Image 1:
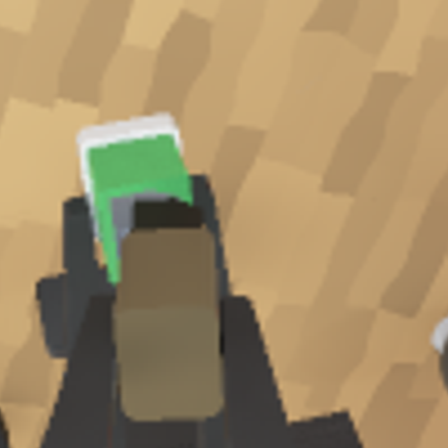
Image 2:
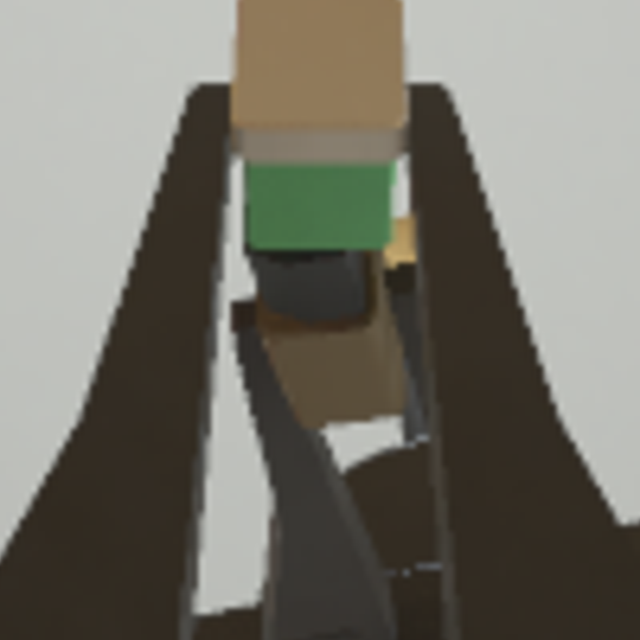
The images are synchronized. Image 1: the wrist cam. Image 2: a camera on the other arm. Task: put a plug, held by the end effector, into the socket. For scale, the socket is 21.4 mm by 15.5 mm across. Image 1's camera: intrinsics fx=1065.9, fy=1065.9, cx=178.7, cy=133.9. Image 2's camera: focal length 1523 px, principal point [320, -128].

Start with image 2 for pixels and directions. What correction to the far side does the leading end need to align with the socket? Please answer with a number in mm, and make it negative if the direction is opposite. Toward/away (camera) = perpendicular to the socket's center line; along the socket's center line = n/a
-0.1

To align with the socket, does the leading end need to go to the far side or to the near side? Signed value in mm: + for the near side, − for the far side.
+0.1

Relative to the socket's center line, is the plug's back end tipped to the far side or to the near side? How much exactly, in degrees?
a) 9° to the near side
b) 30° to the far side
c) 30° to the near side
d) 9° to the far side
d

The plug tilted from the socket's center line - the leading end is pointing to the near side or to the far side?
near side
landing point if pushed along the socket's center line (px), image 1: [167, 227]
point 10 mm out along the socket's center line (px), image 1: [158, 259]

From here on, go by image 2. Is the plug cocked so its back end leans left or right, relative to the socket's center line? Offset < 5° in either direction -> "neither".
right

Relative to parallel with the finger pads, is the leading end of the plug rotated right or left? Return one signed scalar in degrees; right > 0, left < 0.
0
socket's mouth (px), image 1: [149, 230]
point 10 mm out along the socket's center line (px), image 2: [319, 226]
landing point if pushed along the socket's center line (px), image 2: [291, 177]
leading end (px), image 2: [292, 201]
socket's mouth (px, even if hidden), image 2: [319, 178]
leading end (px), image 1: [171, 240]
